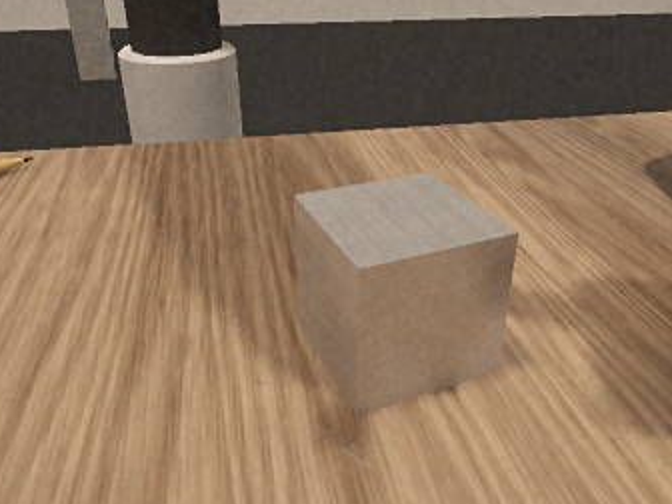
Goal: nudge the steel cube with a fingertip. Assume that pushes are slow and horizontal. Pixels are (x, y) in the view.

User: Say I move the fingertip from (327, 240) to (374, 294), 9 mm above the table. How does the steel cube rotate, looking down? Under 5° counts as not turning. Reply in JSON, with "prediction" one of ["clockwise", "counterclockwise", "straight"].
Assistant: {"prediction": "straight"}
